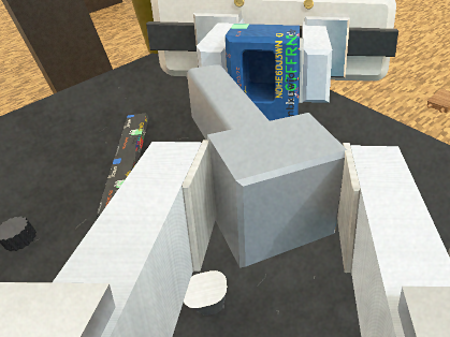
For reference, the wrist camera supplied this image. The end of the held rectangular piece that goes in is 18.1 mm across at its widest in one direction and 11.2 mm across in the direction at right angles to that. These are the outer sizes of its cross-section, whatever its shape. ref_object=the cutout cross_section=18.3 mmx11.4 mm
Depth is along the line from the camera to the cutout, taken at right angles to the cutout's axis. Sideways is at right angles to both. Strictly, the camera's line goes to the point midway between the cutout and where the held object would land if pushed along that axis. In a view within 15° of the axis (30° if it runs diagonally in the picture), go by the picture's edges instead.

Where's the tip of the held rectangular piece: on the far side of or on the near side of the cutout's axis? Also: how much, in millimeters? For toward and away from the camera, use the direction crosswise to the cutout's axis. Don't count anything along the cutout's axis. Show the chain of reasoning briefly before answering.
Tip at (205, 91), cutout at (258, 77)
Gap along the axis ≈ 14.2 mm
Pushed straight in, it lands at (213, 77)
Its miss has a component of 19.7 px to the far side
Scale that way ≈ 2.7 px/mm
Offset = 19.7 / 2.7 = 7.3 mm
=> far side, 7.3 mm
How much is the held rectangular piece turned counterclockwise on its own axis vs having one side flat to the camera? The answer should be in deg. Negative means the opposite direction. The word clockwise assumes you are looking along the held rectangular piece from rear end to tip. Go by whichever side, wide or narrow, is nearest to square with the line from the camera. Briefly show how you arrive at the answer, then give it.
Across its tip, its midline runs from (192, 93) to (219, 89)
Square to the camera, that would run from (194, 99) to (217, 83)
So it's rolled about 28° clockwise
=> -28
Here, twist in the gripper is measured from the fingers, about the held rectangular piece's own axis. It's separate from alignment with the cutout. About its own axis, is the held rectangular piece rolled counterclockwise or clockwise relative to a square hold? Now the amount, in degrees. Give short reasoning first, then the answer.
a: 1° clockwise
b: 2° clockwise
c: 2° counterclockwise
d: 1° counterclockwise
Across its tip, its midline runs from (192, 93) to (219, 89)
Square in the fingers, that would run from (192, 94) to (219, 88)
So it's rolled about 2° clockwise
=> b
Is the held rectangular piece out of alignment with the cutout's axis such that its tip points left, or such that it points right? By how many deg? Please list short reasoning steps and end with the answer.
Tip at (205, 91)
50 mm back along its center line: (271, 181)
If it were straight, that would be at (159, 169)
The difference has a component of 109.0 px right
At about 4.5 px/mm, that's 109.0 / 4.5 = 24.2 mm
Its rear end leans asin(24.2 / 50) = 29° that way, so its tip points left
=> left, 29°
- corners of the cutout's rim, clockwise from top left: (241, 50), (275, 51), (275, 102), (243, 101)
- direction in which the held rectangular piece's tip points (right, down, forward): [-0.48, -0.54, 0.69]
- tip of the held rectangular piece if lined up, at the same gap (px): (255, 90)
